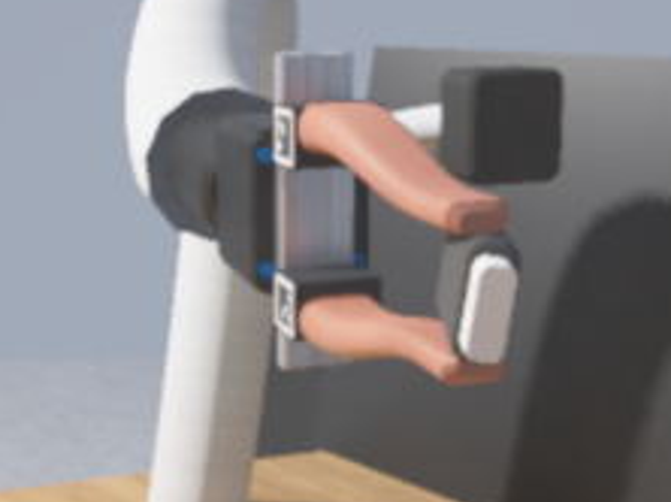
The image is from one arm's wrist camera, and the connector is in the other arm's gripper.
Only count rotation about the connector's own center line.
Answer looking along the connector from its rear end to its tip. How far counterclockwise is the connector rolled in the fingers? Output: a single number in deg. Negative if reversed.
9
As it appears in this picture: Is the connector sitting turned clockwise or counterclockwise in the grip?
clockwise
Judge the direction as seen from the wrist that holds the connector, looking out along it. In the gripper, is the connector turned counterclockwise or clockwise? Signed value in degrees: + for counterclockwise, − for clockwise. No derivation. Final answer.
9
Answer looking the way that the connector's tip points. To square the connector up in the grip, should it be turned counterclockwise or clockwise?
clockwise
